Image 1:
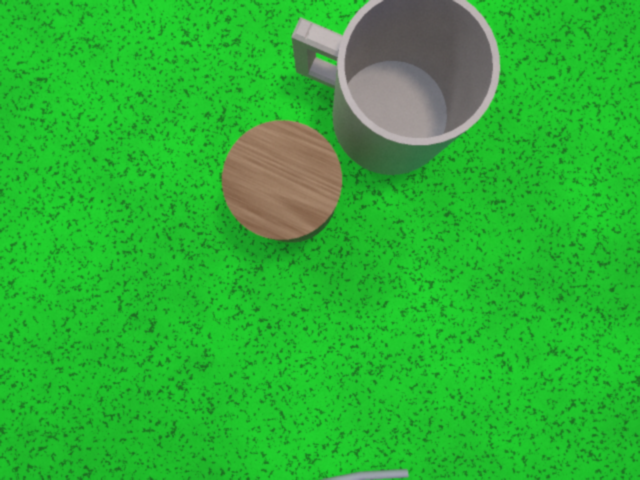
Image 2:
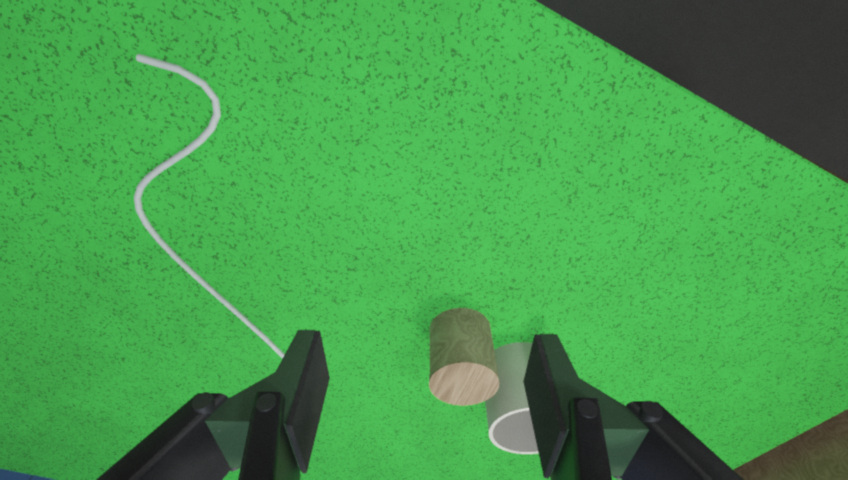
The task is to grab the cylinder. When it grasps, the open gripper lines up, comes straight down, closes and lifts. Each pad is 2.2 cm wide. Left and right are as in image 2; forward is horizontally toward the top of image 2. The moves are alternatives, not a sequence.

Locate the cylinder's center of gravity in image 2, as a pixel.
(461, 355)

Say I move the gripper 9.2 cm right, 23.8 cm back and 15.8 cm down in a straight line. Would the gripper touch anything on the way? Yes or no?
Yes

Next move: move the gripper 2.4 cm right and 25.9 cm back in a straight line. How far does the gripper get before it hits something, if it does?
All the way

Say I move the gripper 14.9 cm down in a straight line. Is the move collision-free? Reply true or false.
true

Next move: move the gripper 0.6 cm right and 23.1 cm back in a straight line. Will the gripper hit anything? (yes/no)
no
